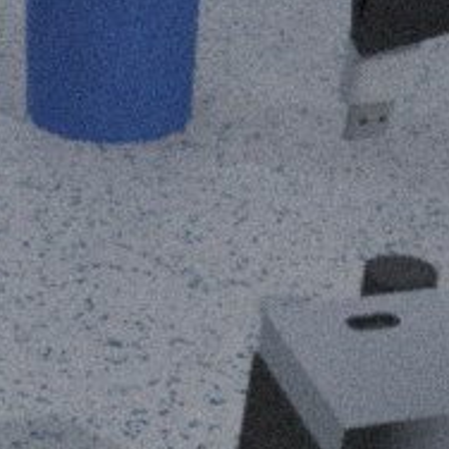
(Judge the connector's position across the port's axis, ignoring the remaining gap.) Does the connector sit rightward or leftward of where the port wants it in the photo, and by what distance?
Leftward, 8.4 mm
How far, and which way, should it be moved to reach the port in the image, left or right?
8.4 mm right
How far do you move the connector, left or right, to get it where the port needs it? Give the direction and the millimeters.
8.4 mm right
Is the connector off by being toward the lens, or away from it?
Toward the lens, 4.0 mm.
